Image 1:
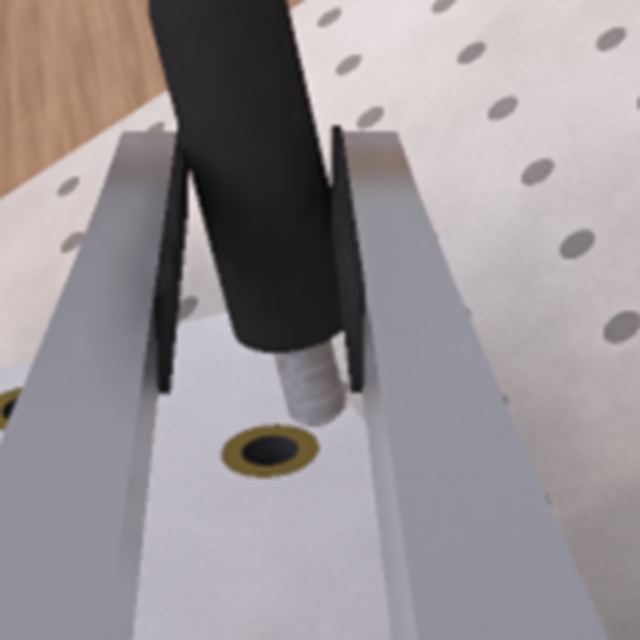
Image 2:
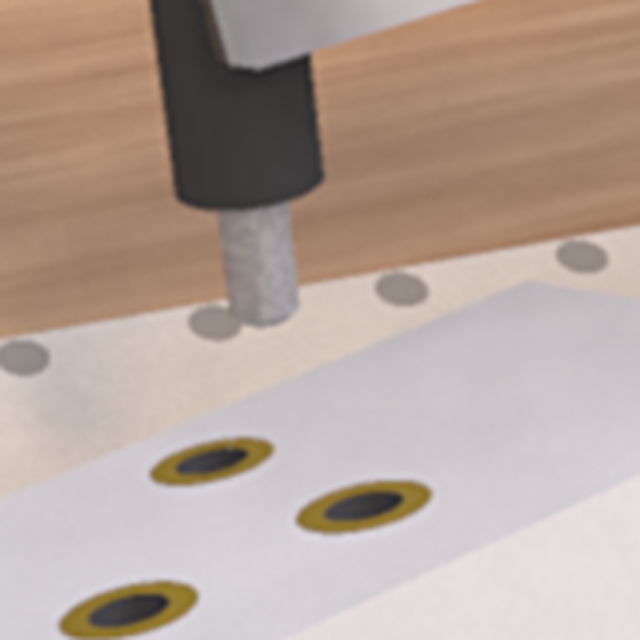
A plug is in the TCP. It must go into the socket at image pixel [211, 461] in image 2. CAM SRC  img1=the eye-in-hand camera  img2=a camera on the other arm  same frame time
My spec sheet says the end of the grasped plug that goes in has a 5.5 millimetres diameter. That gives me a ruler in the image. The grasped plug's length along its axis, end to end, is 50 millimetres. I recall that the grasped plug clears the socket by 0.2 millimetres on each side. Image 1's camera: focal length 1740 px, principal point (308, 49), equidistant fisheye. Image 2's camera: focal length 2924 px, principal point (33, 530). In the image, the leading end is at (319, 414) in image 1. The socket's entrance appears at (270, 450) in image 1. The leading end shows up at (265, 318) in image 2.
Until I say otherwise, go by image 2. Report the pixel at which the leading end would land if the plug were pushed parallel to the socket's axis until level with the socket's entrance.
(287, 417)
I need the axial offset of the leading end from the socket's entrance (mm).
8.3
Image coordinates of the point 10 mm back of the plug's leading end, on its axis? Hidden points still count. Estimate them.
(250, 196)
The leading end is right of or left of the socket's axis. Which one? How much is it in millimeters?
6.5 mm right
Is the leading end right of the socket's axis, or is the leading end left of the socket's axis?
right
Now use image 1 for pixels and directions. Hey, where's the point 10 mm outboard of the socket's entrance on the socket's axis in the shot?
(260, 364)
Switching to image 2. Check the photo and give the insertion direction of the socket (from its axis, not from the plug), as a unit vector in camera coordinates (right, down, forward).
[0.23, 0.92, 0.32]
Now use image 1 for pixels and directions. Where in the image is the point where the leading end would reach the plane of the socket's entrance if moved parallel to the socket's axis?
(326, 487)
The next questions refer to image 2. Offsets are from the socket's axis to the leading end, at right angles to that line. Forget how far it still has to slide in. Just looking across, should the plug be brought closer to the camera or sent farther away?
closer
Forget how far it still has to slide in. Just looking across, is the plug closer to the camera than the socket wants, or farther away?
farther away
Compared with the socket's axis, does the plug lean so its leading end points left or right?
left
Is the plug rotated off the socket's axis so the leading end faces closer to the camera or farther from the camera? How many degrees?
6° farther
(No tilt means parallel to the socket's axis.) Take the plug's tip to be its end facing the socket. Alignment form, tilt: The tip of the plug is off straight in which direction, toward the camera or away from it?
The tip is off straight by 6° away from the camera.
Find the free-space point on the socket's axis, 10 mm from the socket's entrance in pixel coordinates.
(183, 339)
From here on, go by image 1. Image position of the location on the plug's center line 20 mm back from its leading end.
(273, 232)
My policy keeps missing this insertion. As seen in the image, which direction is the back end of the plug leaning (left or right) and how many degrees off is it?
Left, 7 degrees
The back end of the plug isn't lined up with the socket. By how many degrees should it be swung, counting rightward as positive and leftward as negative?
+7°
